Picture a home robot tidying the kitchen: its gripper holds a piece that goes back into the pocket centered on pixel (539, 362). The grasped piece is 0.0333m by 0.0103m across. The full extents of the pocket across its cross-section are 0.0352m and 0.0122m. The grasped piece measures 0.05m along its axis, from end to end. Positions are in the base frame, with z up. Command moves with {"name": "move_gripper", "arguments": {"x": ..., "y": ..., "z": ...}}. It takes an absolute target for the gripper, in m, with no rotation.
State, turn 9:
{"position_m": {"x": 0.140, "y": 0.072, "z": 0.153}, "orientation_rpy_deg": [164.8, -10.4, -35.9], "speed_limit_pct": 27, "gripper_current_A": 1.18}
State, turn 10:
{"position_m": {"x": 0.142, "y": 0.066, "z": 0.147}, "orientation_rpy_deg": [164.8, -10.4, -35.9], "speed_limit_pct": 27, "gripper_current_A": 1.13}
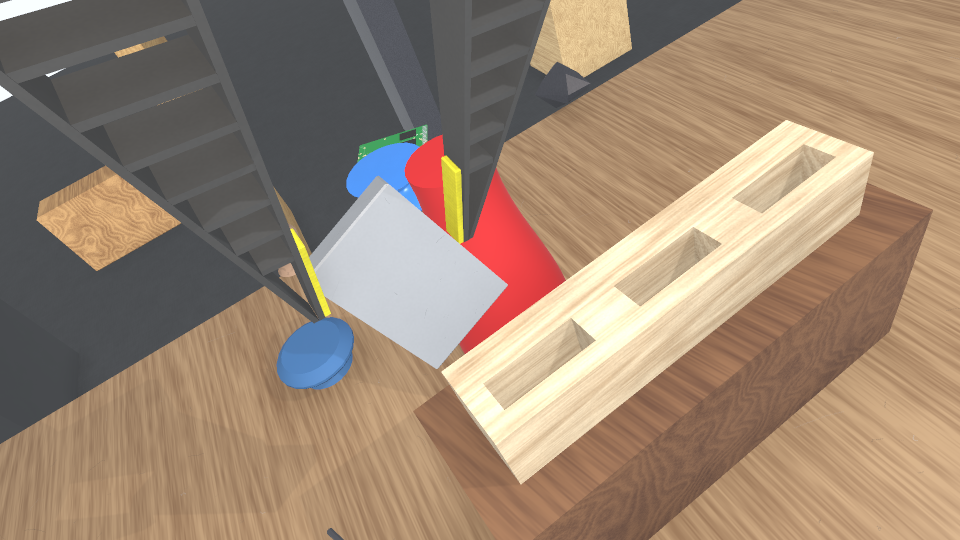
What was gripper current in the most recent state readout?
1.13 A
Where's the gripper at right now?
{"x": 0.142, "y": 0.066, "z": 0.147}
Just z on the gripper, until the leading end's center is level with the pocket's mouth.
{"name": "move_gripper", "arguments": {"x": 0.142, "y": 0.066, "z": 0.132}}
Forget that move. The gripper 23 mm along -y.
{"name": "move_gripper", "arguments": {"x": 0.142, "y": 0.043, "z": 0.147}}
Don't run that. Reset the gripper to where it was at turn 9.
{"name": "move_gripper", "arguments": {"x": 0.140, "y": 0.072, "z": 0.153}}
